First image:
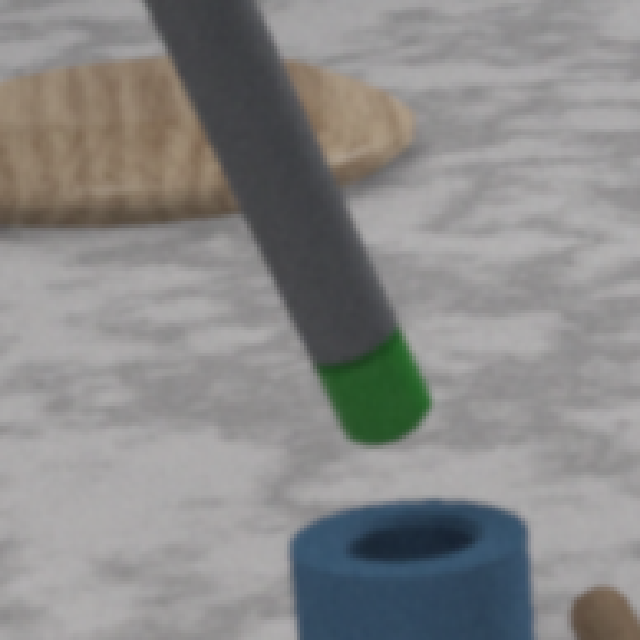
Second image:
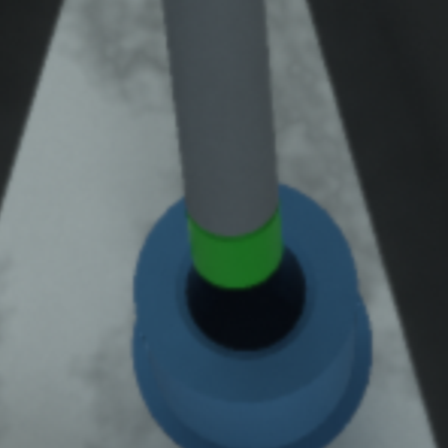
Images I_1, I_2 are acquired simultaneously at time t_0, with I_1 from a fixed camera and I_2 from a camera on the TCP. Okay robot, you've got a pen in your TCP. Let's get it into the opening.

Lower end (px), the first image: (392, 426)
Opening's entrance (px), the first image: (408, 536)
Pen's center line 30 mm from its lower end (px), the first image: (257, 128)
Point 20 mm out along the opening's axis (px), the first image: (391, 320)
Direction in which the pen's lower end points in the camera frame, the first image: [0.35, 0.79, 0.50]
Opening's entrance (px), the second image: (245, 288)
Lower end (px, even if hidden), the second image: (237, 254)
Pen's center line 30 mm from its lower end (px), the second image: (218, 54)
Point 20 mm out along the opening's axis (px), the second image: (240, 240)
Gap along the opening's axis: 10.6 mm
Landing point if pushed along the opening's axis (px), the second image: (240, 278)
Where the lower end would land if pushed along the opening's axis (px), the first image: (401, 540)
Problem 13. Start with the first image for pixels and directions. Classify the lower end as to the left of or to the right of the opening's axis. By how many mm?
Left, 0.6 mm
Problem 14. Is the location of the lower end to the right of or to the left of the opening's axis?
Left
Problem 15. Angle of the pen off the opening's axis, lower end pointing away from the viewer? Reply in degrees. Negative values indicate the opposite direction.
10
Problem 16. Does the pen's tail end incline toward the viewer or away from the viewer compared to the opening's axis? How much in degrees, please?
Toward, 10°
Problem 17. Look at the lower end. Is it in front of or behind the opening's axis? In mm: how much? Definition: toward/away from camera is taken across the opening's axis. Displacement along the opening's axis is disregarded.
In front, 0.8 mm
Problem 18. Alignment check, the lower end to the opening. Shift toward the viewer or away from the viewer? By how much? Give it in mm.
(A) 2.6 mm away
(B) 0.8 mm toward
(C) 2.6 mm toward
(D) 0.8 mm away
D
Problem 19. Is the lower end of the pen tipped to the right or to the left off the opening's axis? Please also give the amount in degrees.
Right, 18°
